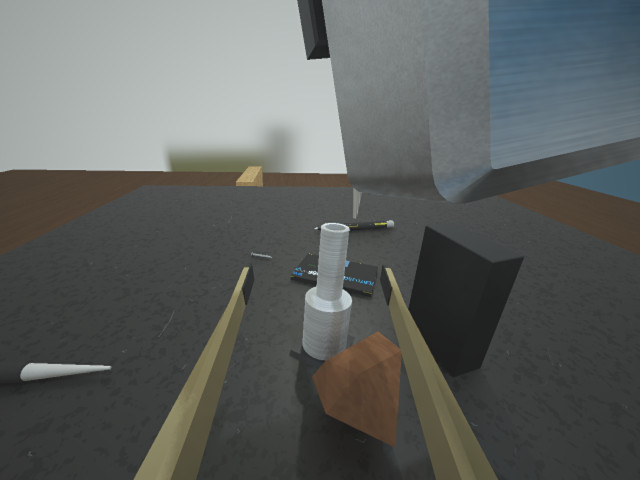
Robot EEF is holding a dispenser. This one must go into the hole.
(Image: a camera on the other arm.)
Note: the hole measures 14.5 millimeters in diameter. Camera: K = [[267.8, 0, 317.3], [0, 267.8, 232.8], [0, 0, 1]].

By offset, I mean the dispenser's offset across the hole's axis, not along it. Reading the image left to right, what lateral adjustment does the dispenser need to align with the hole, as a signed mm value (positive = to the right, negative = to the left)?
-12.7 mm
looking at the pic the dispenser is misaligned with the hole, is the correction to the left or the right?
to the left
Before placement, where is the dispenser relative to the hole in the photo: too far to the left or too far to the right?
It's too far to the right.
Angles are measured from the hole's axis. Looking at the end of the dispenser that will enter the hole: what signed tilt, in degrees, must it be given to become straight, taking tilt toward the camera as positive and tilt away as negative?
13.4°
